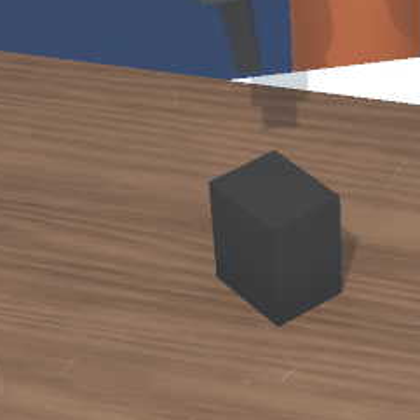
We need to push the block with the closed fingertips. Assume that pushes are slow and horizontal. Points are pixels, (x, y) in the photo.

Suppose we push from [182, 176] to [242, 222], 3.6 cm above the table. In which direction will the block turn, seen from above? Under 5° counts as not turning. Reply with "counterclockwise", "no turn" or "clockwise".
counterclockwise
